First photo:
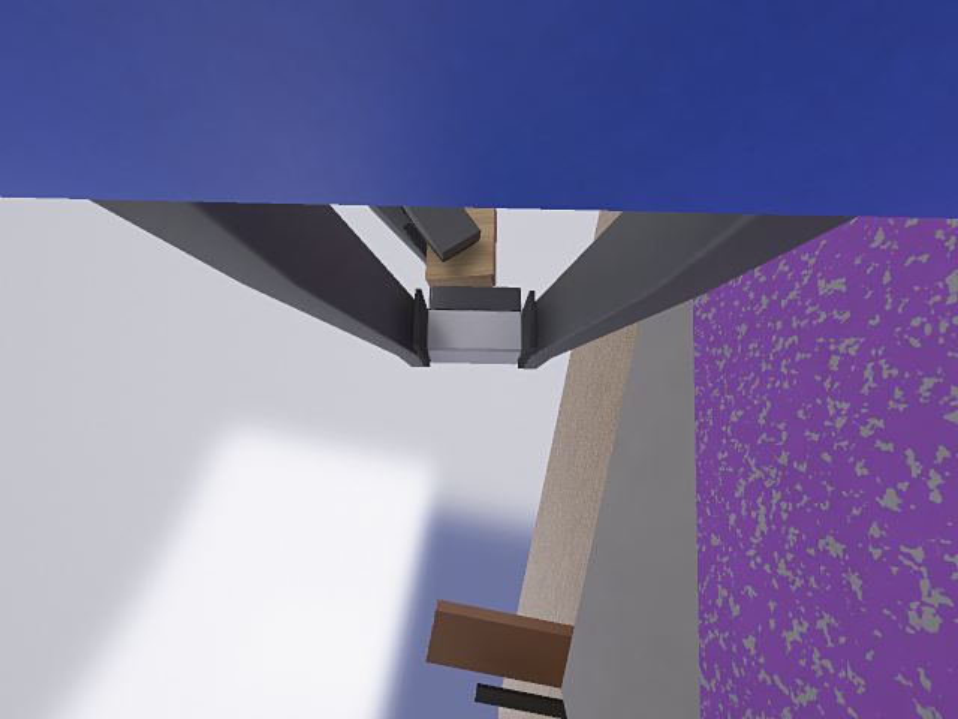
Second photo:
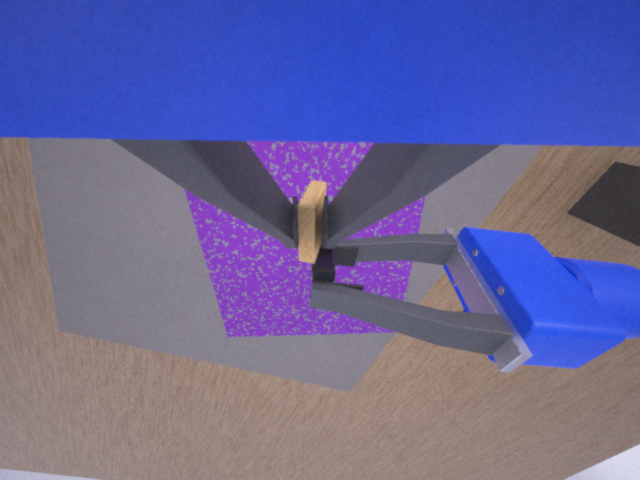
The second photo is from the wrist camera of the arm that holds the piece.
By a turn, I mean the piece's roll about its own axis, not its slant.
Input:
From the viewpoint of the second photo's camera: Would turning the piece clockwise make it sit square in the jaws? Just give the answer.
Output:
no
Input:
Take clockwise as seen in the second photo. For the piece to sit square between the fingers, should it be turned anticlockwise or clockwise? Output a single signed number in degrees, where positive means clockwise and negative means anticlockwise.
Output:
-14
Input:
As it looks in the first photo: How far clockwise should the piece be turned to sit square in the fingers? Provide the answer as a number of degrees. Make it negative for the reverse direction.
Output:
14
